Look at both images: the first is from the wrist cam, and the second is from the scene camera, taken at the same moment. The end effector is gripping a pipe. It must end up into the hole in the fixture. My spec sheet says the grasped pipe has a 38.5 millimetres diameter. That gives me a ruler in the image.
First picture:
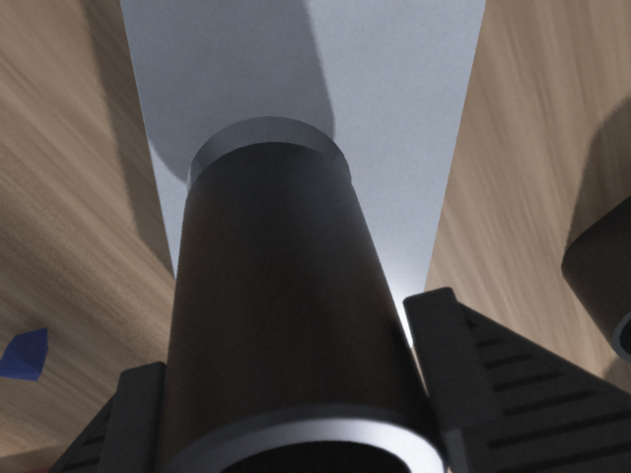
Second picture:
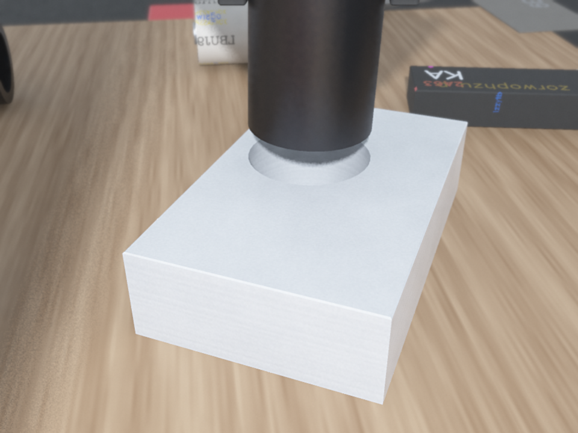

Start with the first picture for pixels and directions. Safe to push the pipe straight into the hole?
Yes. It's lined up and straight, so guide it straight in.
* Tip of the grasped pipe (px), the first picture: [273, 220]
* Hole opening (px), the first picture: [270, 191]
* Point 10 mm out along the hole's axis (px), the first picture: [272, 216]
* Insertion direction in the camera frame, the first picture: [-0.11, -0.63, 0.77]
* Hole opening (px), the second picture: [309, 154]
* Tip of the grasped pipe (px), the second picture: [309, 123]
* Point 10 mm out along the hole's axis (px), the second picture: [309, 126]
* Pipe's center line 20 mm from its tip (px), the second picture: [313, 61]
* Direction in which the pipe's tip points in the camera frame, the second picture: [-0.03, 0.85, 0.53]
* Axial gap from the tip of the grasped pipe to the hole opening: 11 mm
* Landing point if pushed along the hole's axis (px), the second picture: [309, 155]
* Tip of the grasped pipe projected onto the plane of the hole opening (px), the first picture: [271, 192]
